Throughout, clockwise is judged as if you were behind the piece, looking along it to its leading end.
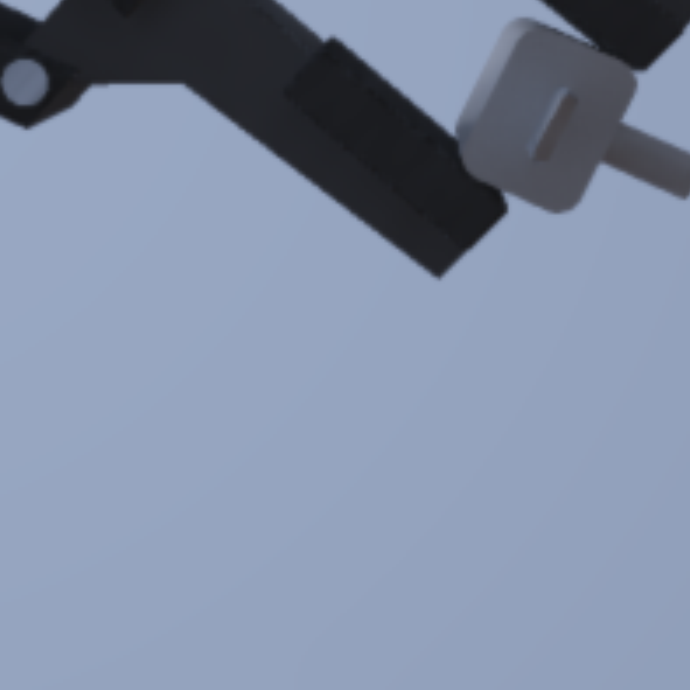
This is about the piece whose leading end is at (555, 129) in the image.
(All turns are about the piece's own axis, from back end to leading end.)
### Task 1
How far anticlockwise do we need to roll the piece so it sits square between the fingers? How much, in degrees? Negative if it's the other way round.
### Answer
16.3
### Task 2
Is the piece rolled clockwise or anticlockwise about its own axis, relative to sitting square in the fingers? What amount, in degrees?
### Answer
16.3° clockwise
